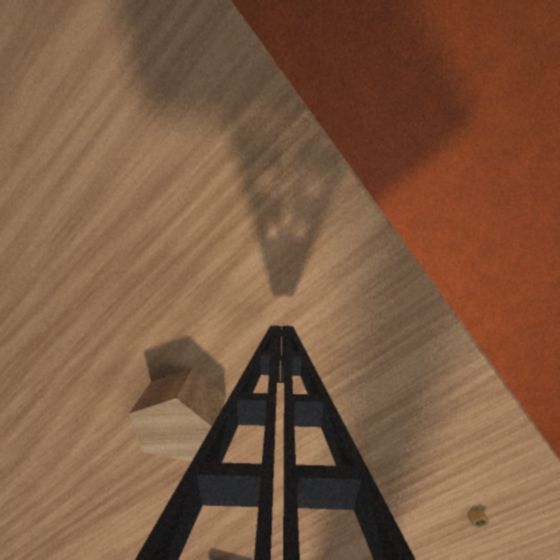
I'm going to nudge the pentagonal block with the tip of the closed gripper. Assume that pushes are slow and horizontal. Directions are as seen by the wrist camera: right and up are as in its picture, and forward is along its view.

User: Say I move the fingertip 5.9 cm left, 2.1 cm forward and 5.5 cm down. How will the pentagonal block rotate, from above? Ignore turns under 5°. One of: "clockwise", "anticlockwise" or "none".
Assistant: none

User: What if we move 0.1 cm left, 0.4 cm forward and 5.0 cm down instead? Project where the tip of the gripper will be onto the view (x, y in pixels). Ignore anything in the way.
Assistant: (279, 417)

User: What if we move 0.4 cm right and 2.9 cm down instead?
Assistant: (288, 384)
